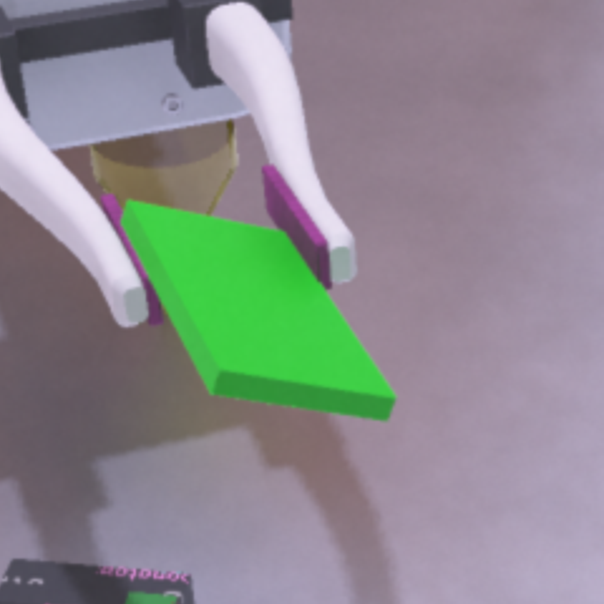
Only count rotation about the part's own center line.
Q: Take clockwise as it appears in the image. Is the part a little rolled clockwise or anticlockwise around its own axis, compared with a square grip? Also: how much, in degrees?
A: clockwise, 24°

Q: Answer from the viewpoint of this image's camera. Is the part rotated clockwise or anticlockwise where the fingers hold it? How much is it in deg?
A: clockwise, 24°

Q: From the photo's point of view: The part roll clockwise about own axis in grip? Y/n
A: yes
